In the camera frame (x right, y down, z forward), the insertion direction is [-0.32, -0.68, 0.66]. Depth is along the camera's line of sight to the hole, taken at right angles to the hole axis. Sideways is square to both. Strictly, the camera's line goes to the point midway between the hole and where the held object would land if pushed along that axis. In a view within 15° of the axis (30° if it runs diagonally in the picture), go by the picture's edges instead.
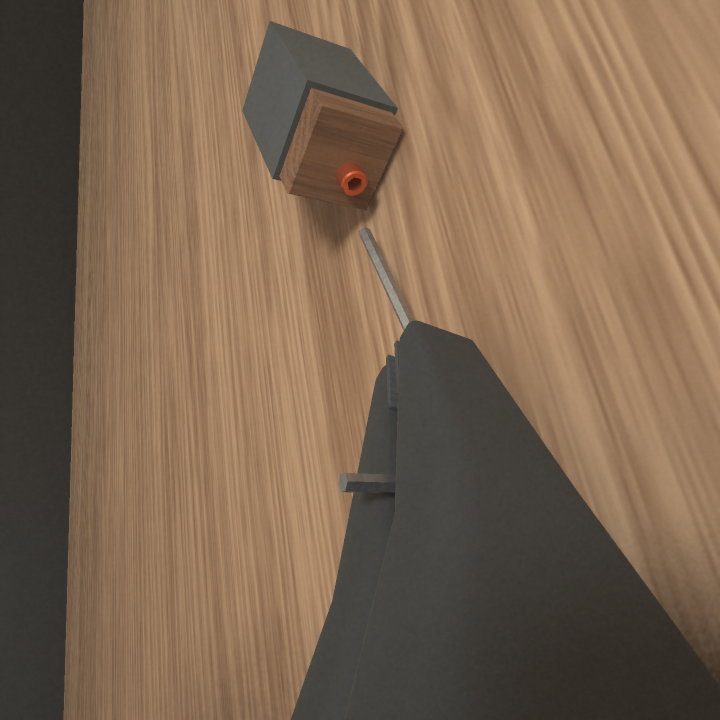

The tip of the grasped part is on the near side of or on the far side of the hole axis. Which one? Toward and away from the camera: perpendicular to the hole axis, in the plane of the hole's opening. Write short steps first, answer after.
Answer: Leading end at x=364, y=231, hole at x=354, y=184
Gap along the axis ≈ 6.0 mm
Pushed straight in, it lands at x=357, y=219
Its miss has a component of 31.3 px to the far side
Scale that way ≈ 3.14 px/mm
Offset = 31.3 / 3.14 = 10.0 mm
Final answer: far side

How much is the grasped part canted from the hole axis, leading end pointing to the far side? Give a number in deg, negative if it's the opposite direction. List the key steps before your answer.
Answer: Leading end at x=364, y=231
30 mm back along its center line: x=399, y=305
If it were straight, that would be at x=405, y=304
The difference has a component of 2.6 px to the near side
At about 3.01 px/mm, that's 2.6 / 3.01 = 0.9 mm
Its rear end leans asin(0.9 / 30) = 2° that way, so its leading end points to the far side
Final answer: 2

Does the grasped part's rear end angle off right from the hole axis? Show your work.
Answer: Leading end at x=364, y=231
30 mm back along its center line: x=399, y=305
If it were straight, that would be at x=405, y=304
The difference has a component of 5.8 px left
At about 4.36 px/mm, that's 5.8 / 4.36 = 1.3 mm
Its rear end leans asin(1.3 / 30) = 2° that way, so its leading end points right
Final answer: no

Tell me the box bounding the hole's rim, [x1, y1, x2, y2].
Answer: [347, 177, 361, 191]

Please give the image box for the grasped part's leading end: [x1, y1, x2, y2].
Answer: [359, 227, 369, 236]

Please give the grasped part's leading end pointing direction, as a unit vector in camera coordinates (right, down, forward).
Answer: [-0.27, -0.68, 0.68]
